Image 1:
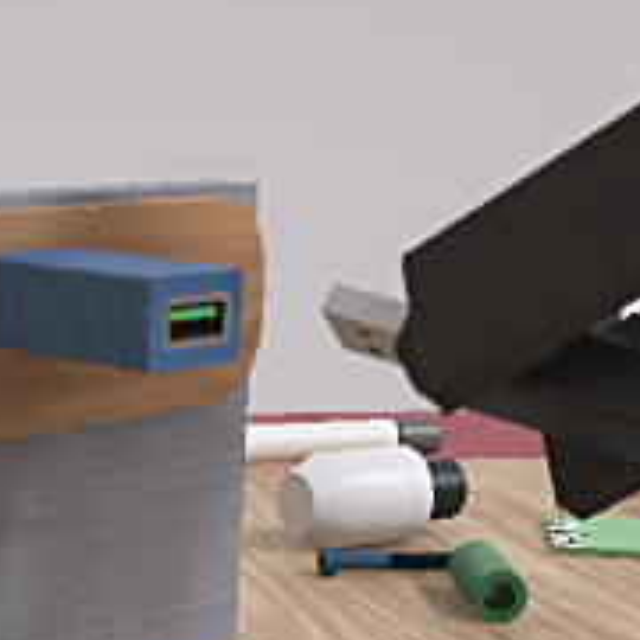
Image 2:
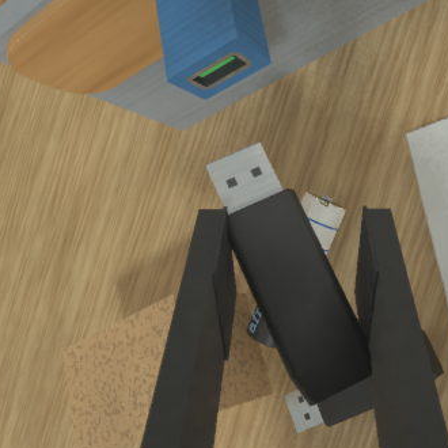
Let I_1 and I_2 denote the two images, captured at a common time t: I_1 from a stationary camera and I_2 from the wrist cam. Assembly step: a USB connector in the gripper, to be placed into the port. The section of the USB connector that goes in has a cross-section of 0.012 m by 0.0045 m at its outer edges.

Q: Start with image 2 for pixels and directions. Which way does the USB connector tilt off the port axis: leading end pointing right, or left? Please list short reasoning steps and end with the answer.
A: Leading end at (233, 156)
30 mm back along its center line: (296, 290)
If it were straight, that would be at (259, 301)
The difference has a component of 37.9 px right
At about 5.28 px/mm, that's 37.9 / 5.28 = 7.2 mm
Its rear end leans asin(7.2 / 30) = 14° that way, so its leading end points left
Final answer: Left

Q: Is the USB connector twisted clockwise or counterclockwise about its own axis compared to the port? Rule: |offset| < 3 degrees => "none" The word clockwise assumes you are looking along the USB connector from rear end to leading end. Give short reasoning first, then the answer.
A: Across its leading end, its midline runs from (206, 168) to (260, 145)
Matched to the port, that would run from (213, 171) to (255, 141)
So it's rolled about 33° clockwise
Final answer: Clockwise

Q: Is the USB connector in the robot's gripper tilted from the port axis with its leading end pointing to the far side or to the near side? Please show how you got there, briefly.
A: If it were straight, the USB connector would be seen about 66° from end-on
It's seen about 69° from end-on
Its rear end leans 69 - 66 = 3° to the far side, so its leading end points to the near side
Final answer: Near side

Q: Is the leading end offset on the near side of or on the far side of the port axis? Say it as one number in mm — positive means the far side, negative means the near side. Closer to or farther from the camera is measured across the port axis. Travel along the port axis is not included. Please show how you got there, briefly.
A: Image 2: leading end at (233, 156), port at (219, 71)
Image 1: leading end at (338, 315), port at (197, 320)
Let g be the gap along the axis, d the offset away from image 2's camera, and s the offset to the right in image 2
s ≈ -0.2 mm
In image 2 it looks 16.9 mm out along the axis: 0.84 g + 0.55 d = 16.9
In image 1 it looks -3.3 mm across the axis (down is positive): 0.9 d + 0.44 s = -3.3
Solving: g = 22.5 mm, d = -3.6 mm
Final answer: -3.6
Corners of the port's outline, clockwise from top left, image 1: (169, 306), (225, 299), (223, 334), (168, 342)
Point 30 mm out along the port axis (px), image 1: (374, 346)
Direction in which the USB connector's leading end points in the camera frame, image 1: [-0.85, -0.34, 0.41]
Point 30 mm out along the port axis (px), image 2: (241, 196)
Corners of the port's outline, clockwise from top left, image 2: (191, 79), (233, 54), (247, 63), (206, 87)
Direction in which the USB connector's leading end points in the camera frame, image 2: [-0.43, -0.88, 0.21]
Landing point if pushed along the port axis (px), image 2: (217, 62)
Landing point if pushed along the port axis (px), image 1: (206, 297)
